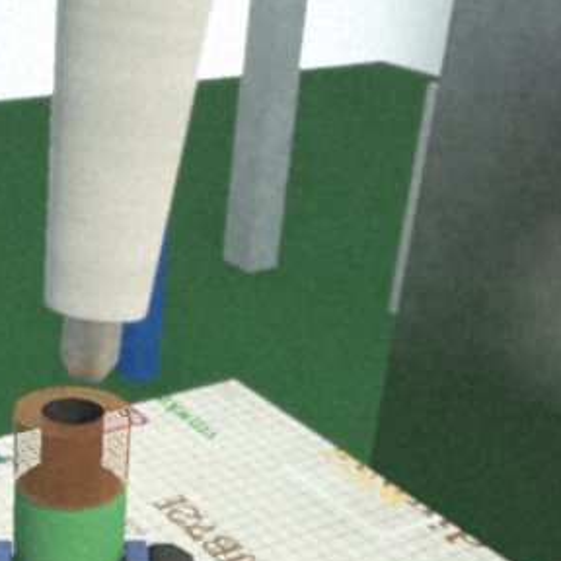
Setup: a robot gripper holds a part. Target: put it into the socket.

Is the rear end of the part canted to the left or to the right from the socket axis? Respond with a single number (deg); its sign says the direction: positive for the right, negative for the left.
4.4

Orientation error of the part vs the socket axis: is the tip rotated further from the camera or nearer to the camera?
Further

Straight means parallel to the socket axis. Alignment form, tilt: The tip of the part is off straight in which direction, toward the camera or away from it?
The tip is off straight by 3.9° away from the camera.
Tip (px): (87, 372)
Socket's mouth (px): (72, 411)
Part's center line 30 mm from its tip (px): (123, 77)
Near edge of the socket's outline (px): (72, 425)
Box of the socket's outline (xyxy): [41, 397, 104, 425]
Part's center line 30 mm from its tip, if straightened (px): (98, 71)
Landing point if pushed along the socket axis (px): (85, 410)
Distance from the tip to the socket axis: 1.3 mm
